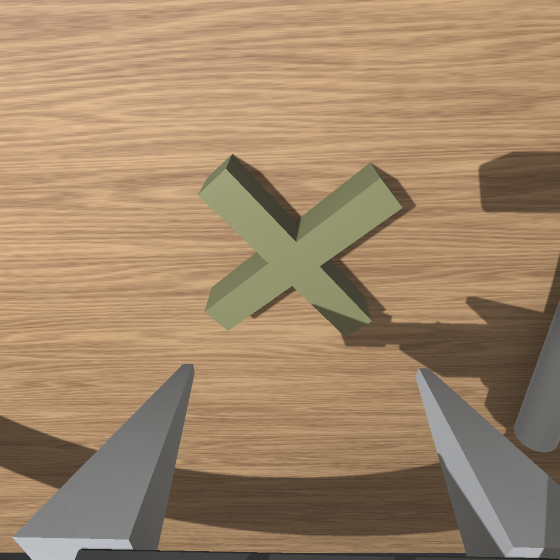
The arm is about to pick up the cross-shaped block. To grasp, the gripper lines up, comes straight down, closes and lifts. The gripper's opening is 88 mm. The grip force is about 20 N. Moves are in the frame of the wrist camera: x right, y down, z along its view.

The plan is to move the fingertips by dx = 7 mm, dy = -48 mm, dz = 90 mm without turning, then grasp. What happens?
It's held firmly, and lifts cleanly.

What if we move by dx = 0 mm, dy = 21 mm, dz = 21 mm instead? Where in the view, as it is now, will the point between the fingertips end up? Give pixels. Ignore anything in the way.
(302, 405)

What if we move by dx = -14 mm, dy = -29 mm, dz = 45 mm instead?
(272, 291)
